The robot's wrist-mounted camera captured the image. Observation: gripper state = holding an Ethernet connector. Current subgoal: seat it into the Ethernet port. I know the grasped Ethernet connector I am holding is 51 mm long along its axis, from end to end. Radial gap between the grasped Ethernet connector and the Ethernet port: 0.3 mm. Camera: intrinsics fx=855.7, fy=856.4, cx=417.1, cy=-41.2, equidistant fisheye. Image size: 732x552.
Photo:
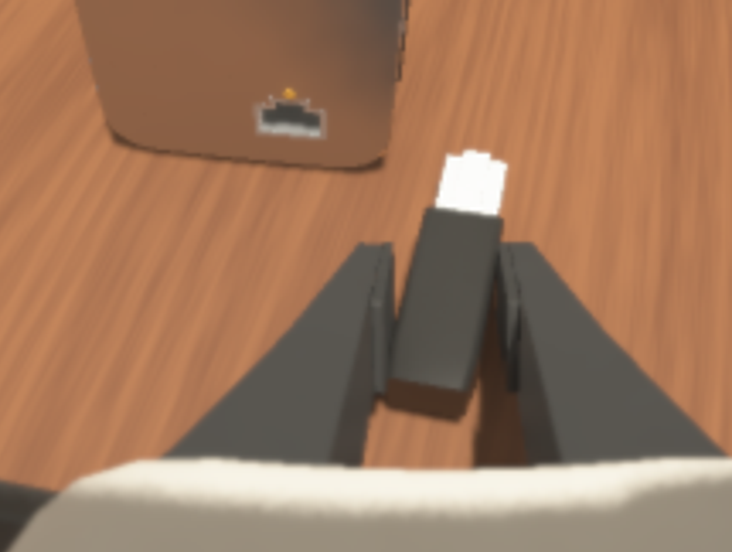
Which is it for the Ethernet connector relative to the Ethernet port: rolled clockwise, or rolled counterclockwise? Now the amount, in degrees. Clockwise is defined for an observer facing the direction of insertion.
counterclockwise, 7°

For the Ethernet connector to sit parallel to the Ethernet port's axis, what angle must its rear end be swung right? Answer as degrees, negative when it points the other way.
11

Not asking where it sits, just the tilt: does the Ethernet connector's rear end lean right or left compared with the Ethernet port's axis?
left

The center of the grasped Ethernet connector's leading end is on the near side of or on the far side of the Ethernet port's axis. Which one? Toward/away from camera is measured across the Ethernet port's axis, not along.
far side

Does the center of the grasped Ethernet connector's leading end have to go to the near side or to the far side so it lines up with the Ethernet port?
near side
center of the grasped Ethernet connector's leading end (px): (476, 168)
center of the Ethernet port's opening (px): (290, 122)
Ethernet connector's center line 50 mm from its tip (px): (427, 394)
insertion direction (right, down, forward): [0.02, -0.64, 0.77]
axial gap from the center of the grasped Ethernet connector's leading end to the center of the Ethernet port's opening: 4.6 mm
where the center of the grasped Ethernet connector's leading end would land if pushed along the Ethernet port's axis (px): (476, 150)
